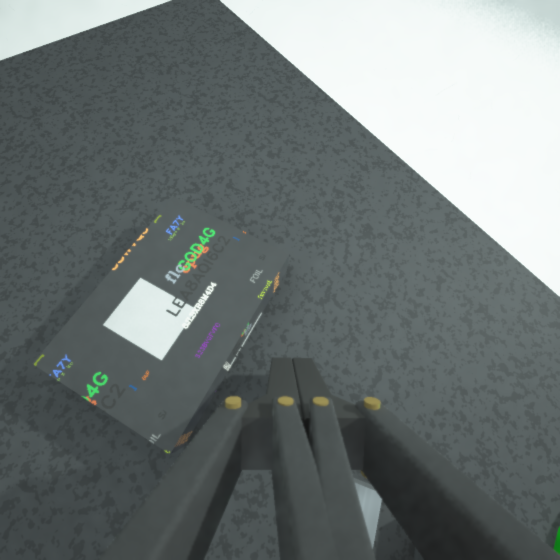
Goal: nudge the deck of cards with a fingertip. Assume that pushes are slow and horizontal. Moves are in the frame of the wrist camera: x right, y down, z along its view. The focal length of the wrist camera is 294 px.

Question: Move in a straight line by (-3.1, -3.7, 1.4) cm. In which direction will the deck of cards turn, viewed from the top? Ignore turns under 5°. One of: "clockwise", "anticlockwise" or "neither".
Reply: anticlockwise

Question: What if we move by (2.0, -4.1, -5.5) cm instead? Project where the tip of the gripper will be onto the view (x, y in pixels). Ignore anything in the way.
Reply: (378, 282)

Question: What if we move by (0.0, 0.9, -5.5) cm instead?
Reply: (300, 476)
